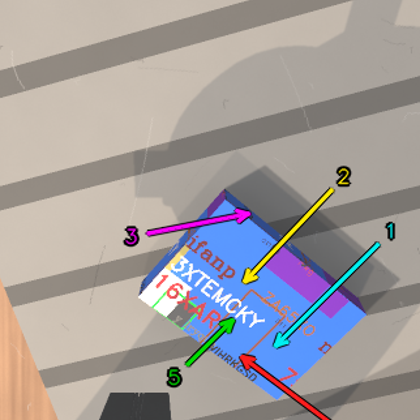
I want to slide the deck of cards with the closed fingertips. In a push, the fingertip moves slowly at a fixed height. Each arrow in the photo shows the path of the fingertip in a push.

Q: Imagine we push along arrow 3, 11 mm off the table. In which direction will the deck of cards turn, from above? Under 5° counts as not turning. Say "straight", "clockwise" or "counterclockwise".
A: clockwise
